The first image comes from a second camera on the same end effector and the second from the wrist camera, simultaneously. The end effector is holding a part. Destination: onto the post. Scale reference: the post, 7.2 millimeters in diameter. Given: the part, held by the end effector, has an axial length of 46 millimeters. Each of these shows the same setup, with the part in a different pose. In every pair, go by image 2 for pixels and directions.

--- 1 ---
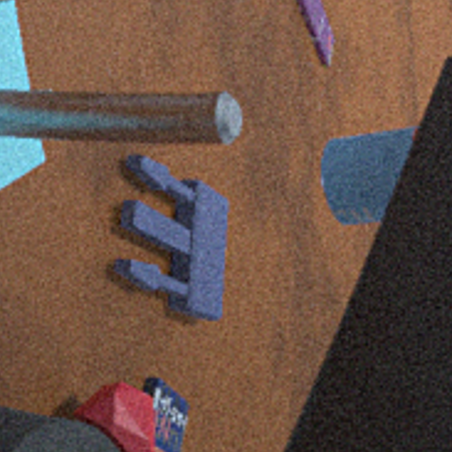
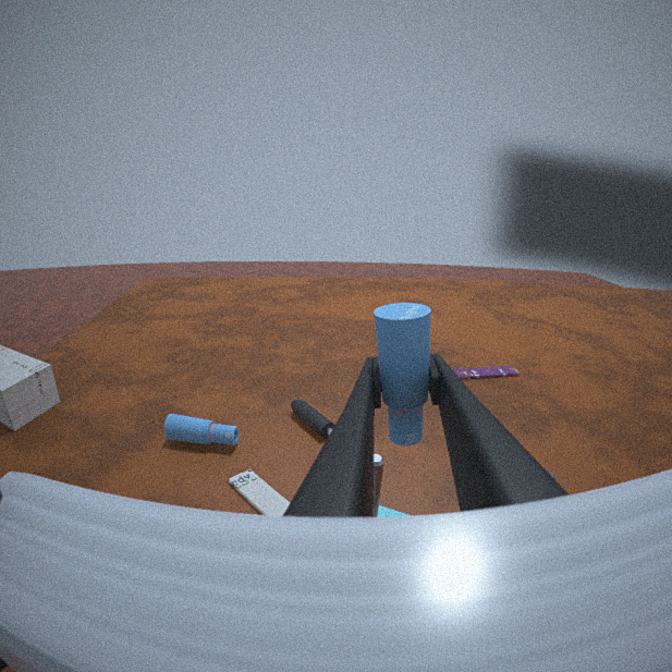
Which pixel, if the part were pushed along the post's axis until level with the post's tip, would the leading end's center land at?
[402, 463]
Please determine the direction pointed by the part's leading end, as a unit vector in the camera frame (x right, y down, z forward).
[0.07, 0.95, 0.30]

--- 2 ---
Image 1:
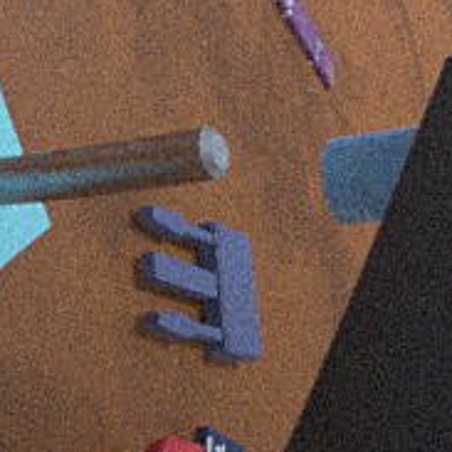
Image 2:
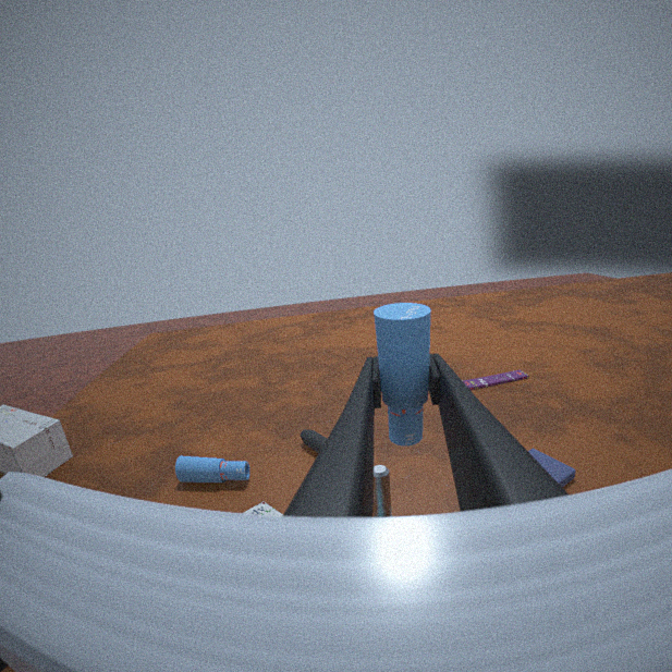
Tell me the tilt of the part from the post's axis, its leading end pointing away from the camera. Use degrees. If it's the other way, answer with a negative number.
4.6
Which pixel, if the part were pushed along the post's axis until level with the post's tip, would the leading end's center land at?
[406, 464]
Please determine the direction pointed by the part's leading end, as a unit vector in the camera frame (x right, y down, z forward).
[0.07, 0.95, 0.30]

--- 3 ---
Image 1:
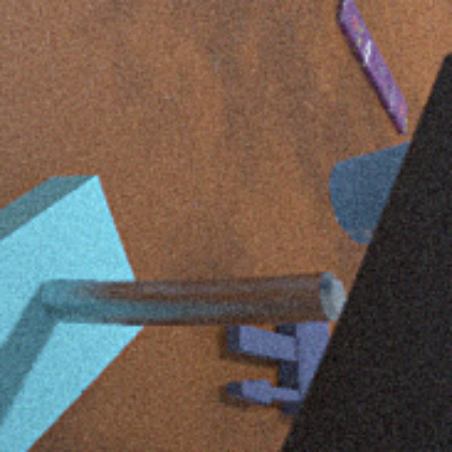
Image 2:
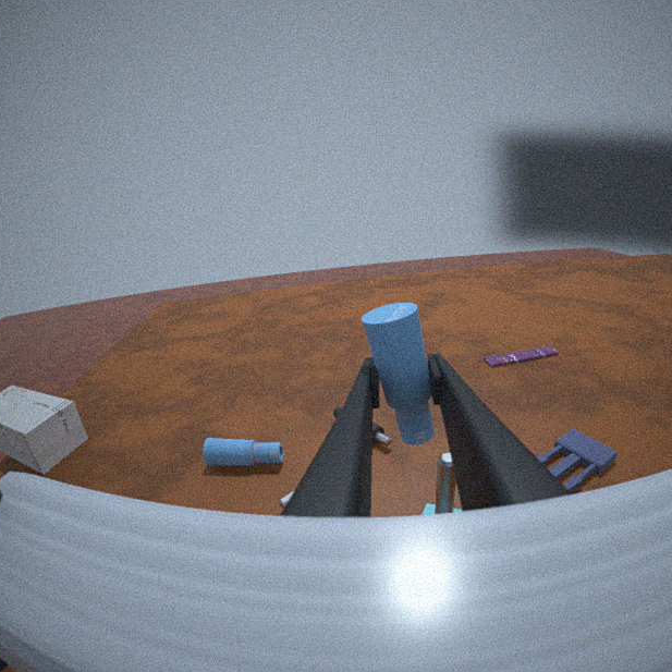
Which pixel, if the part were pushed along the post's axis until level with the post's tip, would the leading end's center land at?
[417, 444]
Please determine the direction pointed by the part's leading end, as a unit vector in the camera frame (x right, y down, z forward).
[0.25, 0.93, 0.28]
